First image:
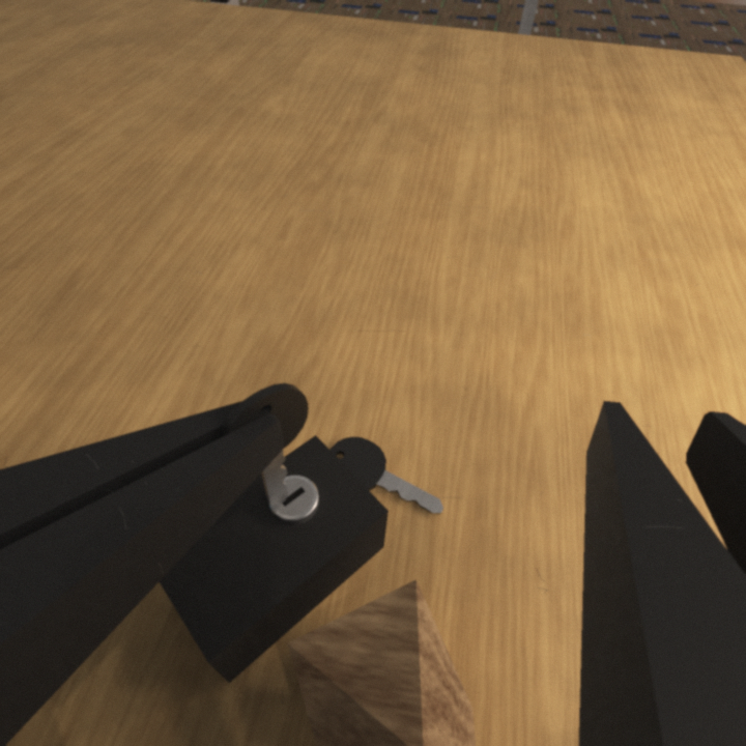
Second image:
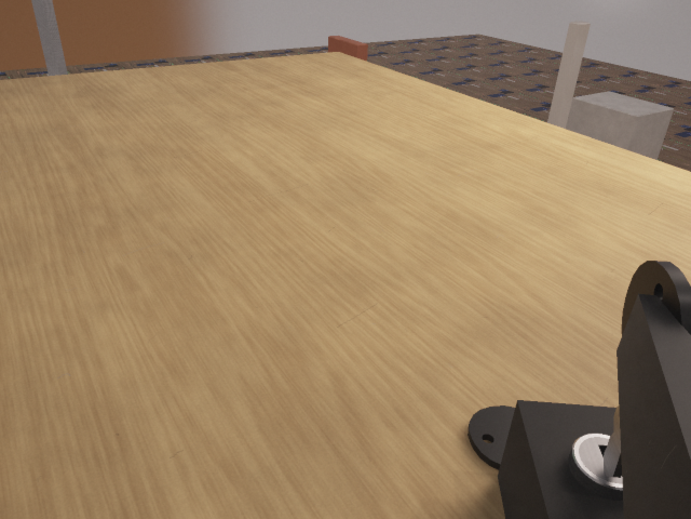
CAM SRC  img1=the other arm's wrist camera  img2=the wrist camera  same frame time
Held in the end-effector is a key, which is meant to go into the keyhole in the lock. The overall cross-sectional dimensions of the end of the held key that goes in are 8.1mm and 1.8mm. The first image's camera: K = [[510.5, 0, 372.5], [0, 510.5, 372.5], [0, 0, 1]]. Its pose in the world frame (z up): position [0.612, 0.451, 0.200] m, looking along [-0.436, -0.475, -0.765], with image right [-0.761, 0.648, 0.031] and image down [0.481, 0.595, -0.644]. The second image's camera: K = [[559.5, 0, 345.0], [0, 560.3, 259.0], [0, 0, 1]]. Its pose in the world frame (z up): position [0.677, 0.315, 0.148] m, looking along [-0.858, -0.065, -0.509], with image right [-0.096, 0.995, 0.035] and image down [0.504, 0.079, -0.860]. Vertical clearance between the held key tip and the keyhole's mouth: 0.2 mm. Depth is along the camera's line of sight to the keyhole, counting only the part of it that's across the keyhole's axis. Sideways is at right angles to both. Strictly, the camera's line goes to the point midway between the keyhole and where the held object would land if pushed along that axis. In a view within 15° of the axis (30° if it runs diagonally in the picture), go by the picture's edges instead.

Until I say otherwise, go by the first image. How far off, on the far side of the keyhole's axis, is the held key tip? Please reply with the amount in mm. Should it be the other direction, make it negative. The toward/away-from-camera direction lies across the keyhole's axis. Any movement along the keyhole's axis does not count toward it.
0

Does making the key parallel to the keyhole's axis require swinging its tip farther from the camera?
Yes

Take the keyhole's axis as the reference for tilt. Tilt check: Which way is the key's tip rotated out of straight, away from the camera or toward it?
The tip is rotated 2.8° toward the camera.

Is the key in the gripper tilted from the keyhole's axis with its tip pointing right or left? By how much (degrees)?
Left, 1.2°
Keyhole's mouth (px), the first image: (293, 496)
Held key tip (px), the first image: (280, 500)
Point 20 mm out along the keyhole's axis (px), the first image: (287, 467)
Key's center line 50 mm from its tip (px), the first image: (263, 408)
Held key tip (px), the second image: (608, 472)
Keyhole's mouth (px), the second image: (608, 459)
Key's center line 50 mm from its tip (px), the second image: (665, 295)
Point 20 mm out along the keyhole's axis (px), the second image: (632, 400)
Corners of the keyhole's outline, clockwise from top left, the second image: (597, 444), (607, 445), (620, 474), (609, 473)
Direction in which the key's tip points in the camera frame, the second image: [0.00, 0.88, 0.47]
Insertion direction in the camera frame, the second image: [-0.04, 0.86, 0.51]
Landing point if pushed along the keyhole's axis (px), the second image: (608, 473)
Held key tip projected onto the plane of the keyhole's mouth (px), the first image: (280, 501)
